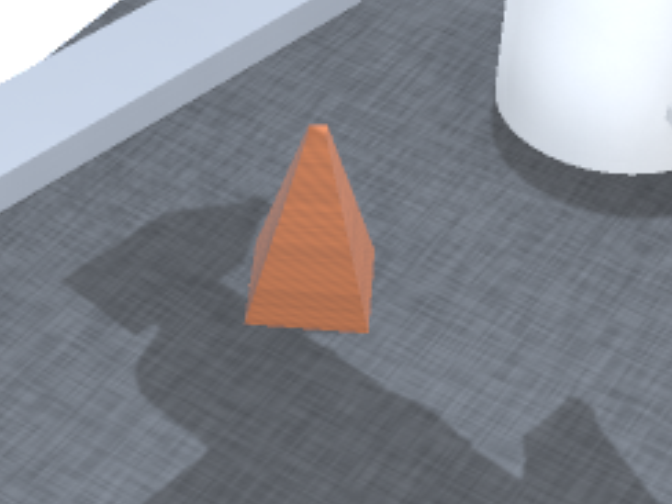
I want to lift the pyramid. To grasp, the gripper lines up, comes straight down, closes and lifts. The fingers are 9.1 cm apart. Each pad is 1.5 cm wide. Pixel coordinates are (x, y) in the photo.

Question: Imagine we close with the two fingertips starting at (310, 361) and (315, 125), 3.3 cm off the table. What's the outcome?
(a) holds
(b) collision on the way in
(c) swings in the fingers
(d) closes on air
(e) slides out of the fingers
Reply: a
